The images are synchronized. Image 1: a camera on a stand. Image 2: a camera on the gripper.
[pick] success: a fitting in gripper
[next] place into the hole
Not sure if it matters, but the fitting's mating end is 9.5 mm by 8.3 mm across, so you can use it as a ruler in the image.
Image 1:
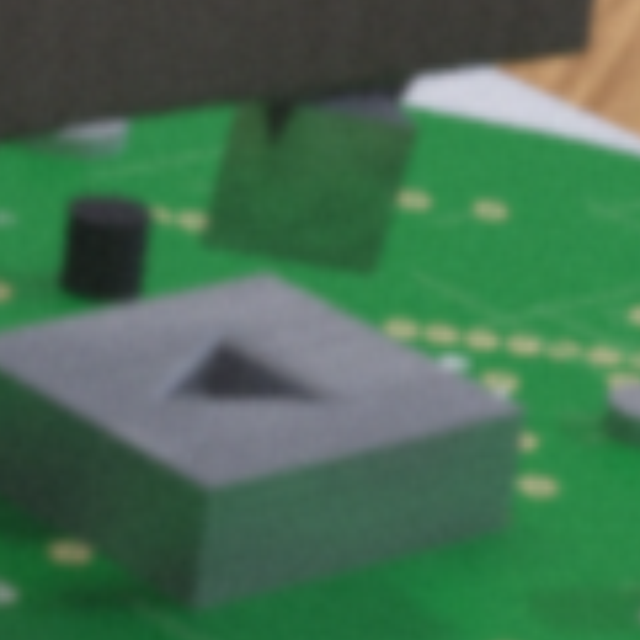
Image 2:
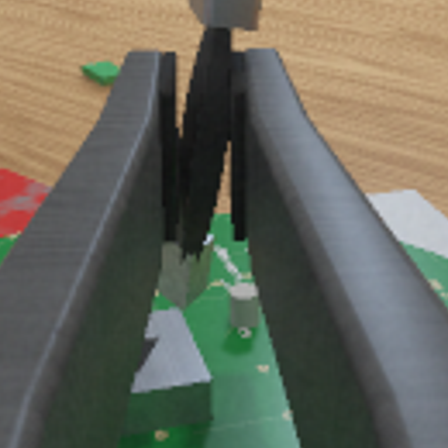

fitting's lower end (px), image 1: (282, 237)
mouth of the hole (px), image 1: (240, 375)
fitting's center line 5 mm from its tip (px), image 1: (305, 155)
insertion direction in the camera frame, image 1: [-0.07, 0.90, 0.43]
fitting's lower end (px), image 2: (179, 295)
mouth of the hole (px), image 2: (131, 351)
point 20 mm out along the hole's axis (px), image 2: (125, 239)
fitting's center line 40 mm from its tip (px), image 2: (216, 50)
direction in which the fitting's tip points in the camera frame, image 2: [-0.14, 0.97, 0.20]
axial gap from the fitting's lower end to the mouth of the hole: 12 mm
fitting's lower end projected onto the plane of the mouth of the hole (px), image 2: (182, 362)
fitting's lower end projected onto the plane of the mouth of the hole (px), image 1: (254, 443)
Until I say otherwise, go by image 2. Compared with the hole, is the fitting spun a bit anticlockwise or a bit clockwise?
clockwise
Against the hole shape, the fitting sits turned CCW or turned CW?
CW
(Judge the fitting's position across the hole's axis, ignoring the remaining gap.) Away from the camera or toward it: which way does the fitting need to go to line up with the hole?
away
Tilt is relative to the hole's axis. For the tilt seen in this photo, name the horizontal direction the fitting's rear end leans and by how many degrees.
Right, 10°
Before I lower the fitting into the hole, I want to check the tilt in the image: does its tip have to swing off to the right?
Yes
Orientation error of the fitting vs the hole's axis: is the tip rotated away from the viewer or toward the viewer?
toward
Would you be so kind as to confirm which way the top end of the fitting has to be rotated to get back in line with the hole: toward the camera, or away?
Toward
